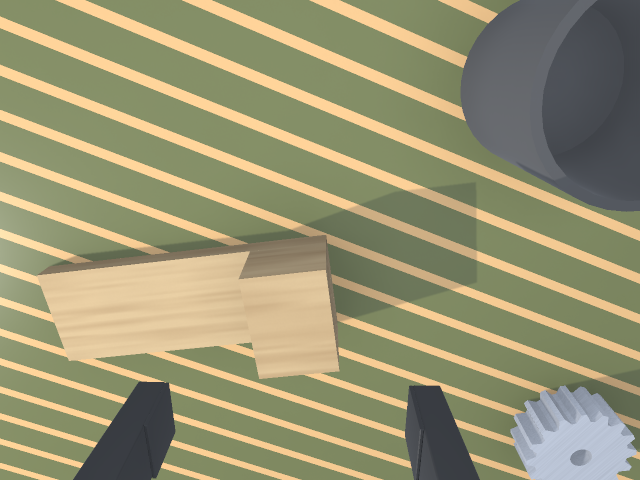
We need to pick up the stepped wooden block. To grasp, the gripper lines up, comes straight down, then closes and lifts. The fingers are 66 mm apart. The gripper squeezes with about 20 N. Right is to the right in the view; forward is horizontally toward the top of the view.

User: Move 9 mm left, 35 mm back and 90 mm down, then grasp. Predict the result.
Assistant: It's held firmly, and lifts cleanly.
